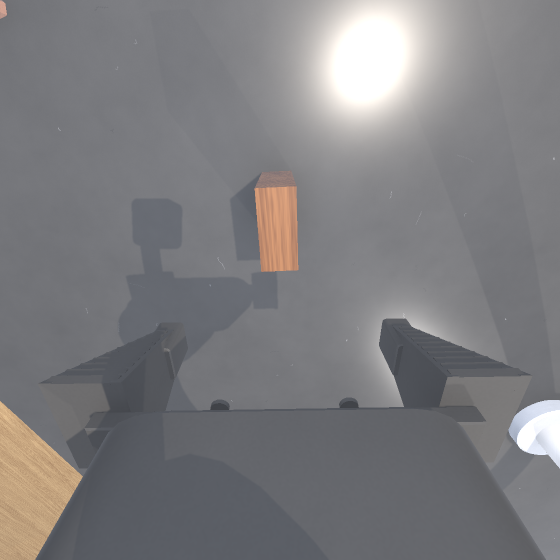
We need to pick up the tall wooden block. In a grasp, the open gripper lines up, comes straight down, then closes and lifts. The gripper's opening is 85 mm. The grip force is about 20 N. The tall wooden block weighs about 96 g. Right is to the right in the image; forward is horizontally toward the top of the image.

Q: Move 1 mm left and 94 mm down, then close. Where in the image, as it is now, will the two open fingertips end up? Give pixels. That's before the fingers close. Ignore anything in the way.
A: [221, 258] and [339, 255]

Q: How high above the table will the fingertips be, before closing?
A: 98 mm

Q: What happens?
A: The fingers miss it, and close on air.
